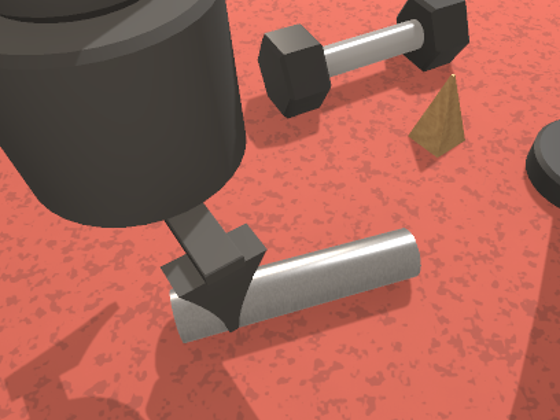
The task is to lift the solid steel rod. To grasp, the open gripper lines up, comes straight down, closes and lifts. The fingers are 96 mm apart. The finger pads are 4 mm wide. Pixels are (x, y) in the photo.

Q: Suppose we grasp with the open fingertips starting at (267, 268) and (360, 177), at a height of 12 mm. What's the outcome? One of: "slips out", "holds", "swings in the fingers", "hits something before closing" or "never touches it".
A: hits something before closing
